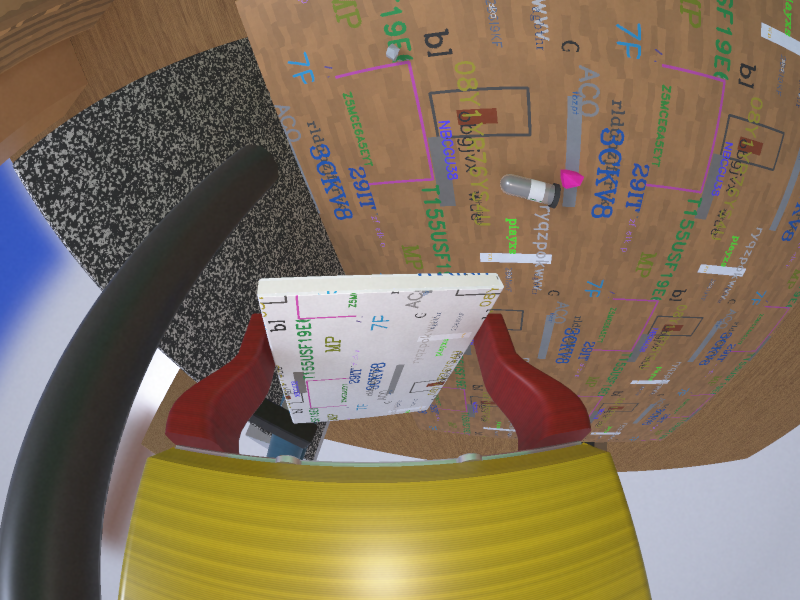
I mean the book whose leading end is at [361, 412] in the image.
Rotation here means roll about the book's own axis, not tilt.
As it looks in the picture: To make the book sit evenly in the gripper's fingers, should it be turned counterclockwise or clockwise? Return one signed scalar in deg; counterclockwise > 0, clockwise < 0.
-9
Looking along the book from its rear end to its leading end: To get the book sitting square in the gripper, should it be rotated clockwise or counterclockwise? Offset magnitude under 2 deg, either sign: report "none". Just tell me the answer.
clockwise
